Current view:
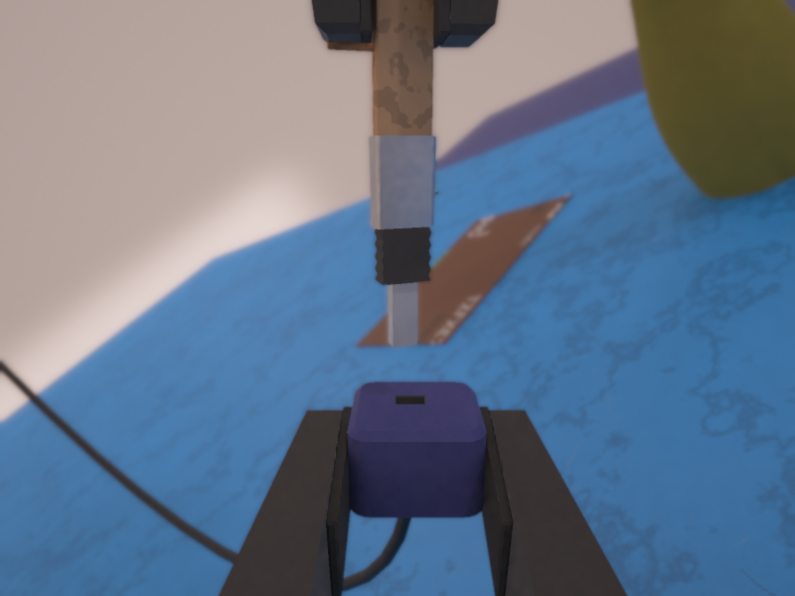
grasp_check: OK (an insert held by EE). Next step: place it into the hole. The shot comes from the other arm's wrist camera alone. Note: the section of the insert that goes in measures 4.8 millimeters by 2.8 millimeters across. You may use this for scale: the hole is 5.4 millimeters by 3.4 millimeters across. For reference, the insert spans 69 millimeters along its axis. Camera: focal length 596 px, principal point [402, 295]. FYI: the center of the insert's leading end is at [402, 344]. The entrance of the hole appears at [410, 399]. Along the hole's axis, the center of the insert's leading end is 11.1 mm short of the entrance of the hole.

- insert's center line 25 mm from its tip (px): [402, 208]
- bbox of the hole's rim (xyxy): [396, 395, 425, 403]
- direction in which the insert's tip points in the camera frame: [0.00, 0.97, 0.26]
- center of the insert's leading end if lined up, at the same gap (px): [410, 344]
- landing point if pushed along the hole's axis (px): [402, 399]
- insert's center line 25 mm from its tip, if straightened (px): [402, 208]
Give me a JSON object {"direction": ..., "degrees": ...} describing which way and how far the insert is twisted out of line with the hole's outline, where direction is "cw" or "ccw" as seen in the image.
{"direction": "ccw", "degrees": 20}
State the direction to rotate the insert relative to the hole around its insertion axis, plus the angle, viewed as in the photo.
clockwise, 20°
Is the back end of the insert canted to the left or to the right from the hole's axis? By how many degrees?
0 degrees
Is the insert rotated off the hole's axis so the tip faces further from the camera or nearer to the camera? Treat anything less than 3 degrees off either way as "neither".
neither
